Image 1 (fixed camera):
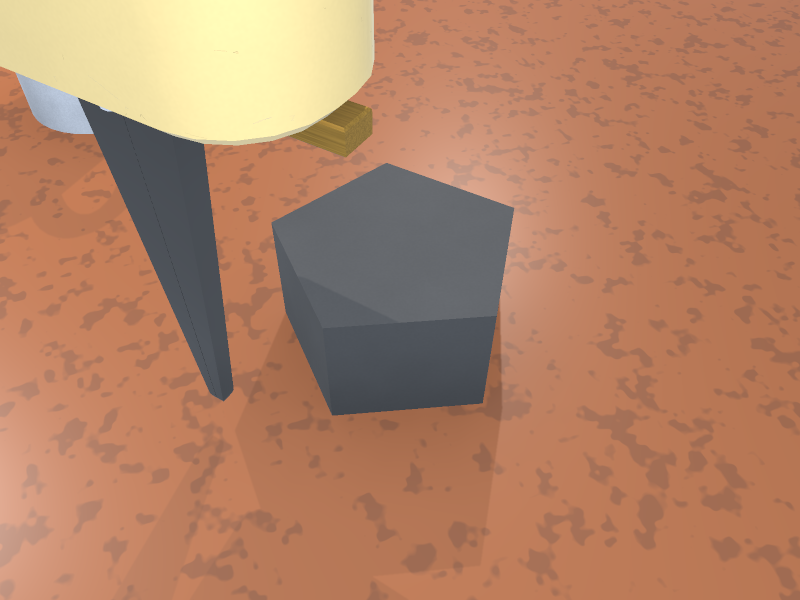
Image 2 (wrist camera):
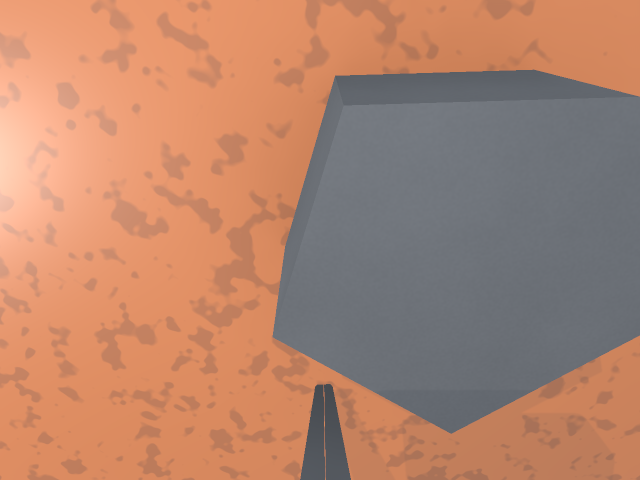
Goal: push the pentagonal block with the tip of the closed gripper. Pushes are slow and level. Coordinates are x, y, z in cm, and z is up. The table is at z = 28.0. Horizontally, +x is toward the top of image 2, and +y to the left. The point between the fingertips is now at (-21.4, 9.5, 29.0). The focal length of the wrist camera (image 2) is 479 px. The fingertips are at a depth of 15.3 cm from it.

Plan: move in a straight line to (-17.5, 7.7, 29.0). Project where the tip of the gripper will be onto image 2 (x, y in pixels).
(386, 284)

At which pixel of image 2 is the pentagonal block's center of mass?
(444, 233)

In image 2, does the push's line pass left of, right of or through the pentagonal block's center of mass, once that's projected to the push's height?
Through it

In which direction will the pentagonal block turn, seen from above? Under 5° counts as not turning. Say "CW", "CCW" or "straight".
straight

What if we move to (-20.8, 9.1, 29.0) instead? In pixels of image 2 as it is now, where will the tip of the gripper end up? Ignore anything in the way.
(336, 374)

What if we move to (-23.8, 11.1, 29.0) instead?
(276, 443)

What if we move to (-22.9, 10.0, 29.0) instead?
(308, 424)

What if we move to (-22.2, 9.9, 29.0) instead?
(312, 408)
